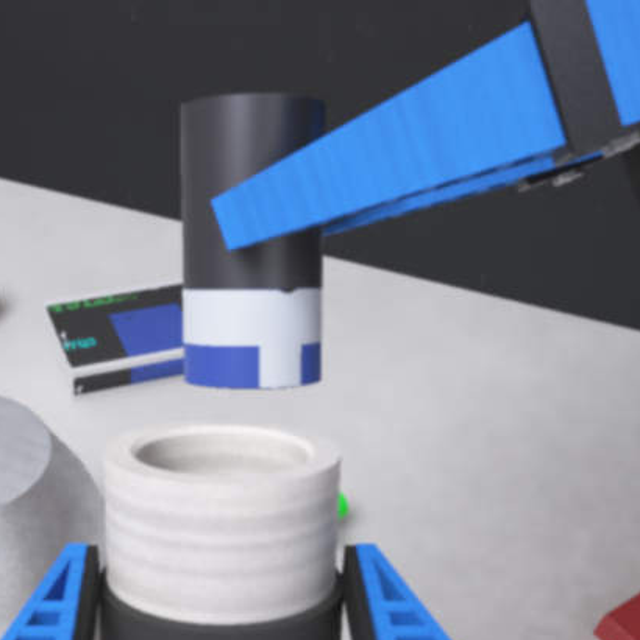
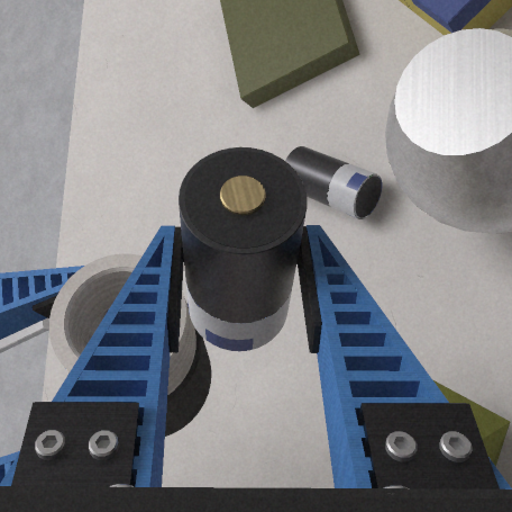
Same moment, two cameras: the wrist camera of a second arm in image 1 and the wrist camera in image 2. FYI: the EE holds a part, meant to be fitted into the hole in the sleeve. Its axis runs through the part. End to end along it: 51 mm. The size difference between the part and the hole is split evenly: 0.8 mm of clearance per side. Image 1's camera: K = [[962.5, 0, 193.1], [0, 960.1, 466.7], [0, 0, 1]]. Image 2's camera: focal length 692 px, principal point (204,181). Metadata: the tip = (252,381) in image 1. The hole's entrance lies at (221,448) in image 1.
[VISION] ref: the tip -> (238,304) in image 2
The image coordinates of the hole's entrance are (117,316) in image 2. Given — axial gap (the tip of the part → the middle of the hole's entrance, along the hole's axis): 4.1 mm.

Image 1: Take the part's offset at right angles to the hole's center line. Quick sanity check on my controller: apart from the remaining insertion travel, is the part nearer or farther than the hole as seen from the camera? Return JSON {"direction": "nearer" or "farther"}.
{"direction": "farther"}

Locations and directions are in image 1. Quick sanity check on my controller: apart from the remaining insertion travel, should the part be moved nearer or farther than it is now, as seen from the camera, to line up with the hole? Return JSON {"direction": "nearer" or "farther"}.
{"direction": "nearer"}

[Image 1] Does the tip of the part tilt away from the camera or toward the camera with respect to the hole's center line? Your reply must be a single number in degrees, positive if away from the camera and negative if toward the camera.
-5.3

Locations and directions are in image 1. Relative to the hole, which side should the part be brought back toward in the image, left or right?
Left

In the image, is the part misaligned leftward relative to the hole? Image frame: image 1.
No

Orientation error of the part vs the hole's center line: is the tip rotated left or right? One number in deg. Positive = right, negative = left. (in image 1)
+0.9
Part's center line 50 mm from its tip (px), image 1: (252,104)
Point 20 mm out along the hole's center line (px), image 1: (223,323)
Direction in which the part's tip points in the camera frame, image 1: [0.01, 0.98, 0.20]
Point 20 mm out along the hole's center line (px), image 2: (99,284)
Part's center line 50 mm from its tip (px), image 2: (242,196)
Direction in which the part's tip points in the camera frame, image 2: [0.02, 0.58, 0.82]
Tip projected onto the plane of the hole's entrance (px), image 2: (239,310)
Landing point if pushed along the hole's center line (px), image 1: (252,402)
